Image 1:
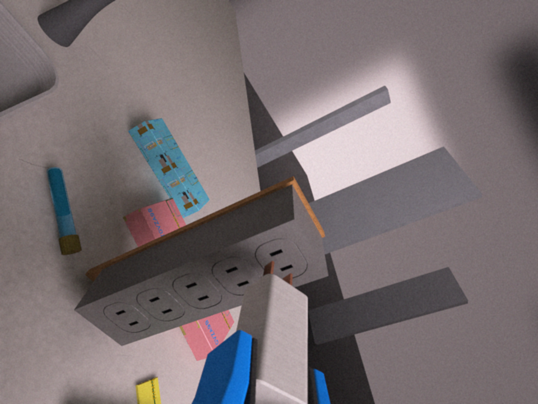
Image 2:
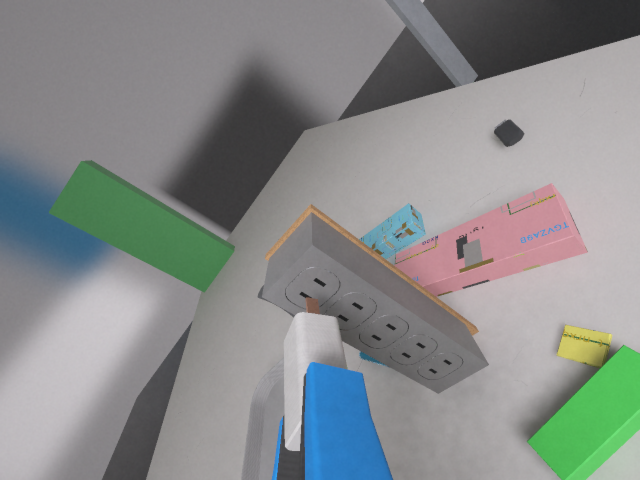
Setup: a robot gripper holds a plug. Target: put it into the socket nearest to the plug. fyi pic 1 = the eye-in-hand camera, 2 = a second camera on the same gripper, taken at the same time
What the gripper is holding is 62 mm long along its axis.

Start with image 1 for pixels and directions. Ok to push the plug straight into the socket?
No. Tilt the plug's rear end 4° right and 3° closer to the camera, pivoting on its tip. Turn it 21° clockwise, as seen from its rear end. Shift the plug 1.5 mm right and 3.6 mm farther from the camera. Then slide it straight in.
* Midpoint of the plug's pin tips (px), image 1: [278, 269]
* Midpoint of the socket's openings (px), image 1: [281, 260]
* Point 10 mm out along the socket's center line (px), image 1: [281, 273]
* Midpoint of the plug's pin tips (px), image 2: [307, 306]
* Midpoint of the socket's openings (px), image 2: [312, 289]
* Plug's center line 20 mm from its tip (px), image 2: [311, 338]
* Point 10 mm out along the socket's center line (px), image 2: [312, 302]
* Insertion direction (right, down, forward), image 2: [-0.04, -0.53, 0.85]
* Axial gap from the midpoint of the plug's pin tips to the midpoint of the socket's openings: 10.7 mm
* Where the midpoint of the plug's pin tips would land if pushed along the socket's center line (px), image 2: [307, 293]
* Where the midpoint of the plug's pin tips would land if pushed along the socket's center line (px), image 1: [278, 255]
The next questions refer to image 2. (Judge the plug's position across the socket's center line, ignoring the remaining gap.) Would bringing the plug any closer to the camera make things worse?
No
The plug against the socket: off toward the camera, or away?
away
